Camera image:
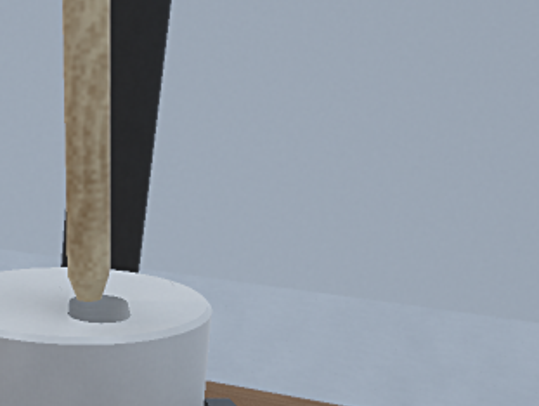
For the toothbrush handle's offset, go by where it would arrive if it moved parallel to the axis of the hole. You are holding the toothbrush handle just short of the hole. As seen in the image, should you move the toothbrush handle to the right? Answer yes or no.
Yes
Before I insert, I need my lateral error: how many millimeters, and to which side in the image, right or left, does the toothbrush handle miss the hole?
2 mm, left
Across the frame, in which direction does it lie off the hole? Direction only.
left
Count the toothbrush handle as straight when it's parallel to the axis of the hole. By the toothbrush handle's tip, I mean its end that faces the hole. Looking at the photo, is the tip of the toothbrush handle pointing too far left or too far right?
It's pointing too far right.
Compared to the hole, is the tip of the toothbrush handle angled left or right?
Right.
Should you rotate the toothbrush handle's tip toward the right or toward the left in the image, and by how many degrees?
Toward the left, 3°
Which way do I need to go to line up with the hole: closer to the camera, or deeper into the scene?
Deeper into the scene.
